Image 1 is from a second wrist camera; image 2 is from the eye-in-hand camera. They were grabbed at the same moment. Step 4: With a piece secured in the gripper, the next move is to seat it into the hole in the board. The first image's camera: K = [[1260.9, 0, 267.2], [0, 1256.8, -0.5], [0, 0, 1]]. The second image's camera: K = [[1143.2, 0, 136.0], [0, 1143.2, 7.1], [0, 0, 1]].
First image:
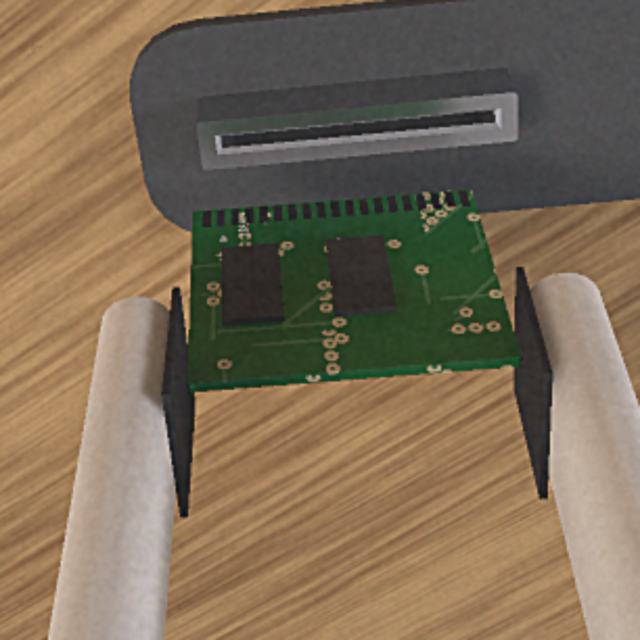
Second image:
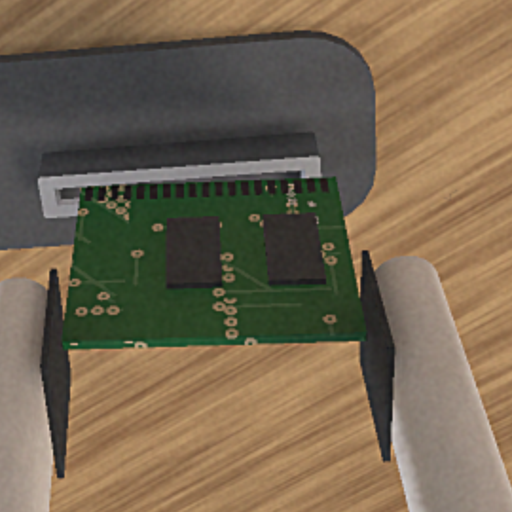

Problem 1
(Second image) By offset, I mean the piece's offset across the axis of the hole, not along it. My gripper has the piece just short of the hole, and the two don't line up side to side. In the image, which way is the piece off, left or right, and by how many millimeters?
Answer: Right, 4.4 mm

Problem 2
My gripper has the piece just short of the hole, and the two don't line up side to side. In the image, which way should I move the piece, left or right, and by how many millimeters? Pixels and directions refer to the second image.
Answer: Left, 4.4 mm

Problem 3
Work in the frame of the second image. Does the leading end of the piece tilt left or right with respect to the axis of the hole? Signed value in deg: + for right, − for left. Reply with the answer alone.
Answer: +1

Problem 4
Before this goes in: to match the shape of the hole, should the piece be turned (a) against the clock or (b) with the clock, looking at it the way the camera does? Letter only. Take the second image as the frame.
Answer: a

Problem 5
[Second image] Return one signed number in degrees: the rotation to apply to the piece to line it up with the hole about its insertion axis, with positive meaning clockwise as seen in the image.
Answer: -2

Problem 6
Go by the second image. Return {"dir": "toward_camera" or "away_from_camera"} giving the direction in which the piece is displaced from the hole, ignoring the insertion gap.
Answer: {"dir": "toward_camera"}

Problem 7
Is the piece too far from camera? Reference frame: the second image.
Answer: No

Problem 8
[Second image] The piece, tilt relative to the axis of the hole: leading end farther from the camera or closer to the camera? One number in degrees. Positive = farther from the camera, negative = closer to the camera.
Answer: 0
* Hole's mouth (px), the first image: (357, 131)
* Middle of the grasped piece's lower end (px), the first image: (332, 204)
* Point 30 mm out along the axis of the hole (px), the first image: (376, 266)
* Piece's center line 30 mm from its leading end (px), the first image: (351, 354)
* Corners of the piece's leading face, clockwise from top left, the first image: (193, 210), (470, 188), (470, 197), (194, 219)
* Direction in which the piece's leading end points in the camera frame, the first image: [-0.03, -0.46, 0.89]
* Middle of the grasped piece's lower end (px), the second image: (207, 185)
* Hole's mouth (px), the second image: (179, 187)
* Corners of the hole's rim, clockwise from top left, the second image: (58, 191), (301, 173), (302, 183), (60, 202)
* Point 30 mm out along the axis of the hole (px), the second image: (183, 316)
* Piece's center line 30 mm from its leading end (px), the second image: (212, 322)
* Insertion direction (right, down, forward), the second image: [0.01, -0.47, 0.88]
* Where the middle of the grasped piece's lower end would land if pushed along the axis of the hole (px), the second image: (205, 154)
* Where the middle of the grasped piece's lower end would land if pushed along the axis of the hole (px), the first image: (328, 170)

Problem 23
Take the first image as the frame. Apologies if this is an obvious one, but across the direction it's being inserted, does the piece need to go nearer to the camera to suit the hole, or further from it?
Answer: nearer
